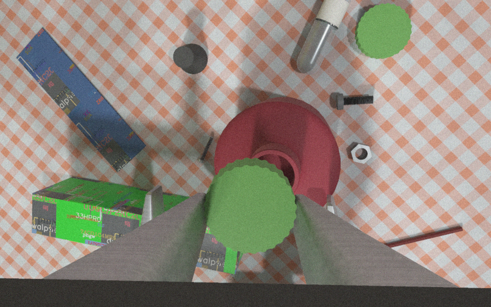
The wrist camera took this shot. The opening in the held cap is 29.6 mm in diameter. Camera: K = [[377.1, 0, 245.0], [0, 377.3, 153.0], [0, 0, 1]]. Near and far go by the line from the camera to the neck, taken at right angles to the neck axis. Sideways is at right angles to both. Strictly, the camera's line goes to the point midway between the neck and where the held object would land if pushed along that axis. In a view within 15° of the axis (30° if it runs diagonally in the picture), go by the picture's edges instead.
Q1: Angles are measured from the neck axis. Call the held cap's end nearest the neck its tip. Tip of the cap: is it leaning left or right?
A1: Left.

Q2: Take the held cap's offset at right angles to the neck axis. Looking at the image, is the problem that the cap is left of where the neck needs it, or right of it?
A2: It's left of it.

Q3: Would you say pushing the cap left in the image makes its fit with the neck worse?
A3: Yes

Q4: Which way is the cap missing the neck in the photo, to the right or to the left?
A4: It's missing it to the left.
